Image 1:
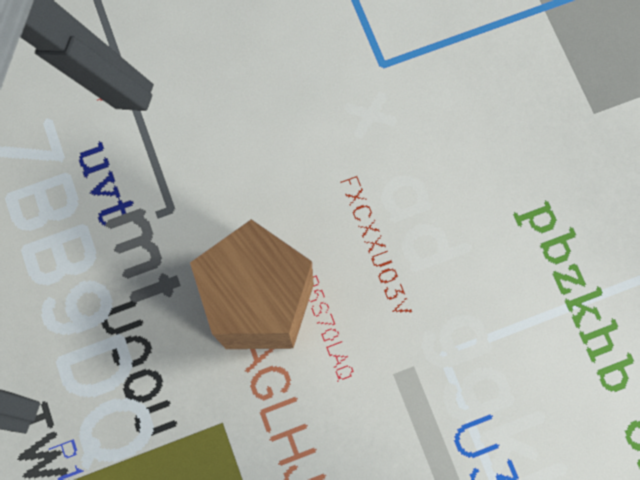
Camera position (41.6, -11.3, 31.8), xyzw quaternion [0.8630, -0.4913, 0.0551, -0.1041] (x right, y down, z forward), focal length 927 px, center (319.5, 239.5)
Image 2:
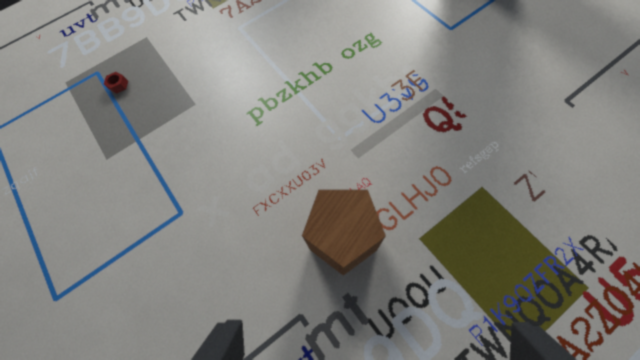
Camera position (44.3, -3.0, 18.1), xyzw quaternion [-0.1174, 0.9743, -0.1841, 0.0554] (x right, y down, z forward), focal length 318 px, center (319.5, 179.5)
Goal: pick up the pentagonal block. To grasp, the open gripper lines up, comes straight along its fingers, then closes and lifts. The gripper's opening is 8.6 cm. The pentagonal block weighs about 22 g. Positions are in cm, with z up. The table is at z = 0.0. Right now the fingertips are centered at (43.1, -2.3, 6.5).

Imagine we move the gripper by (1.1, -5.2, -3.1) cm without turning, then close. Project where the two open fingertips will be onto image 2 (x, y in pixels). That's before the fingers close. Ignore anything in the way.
(275, 211) and (456, 208)

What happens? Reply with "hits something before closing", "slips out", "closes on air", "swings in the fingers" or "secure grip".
secure grip
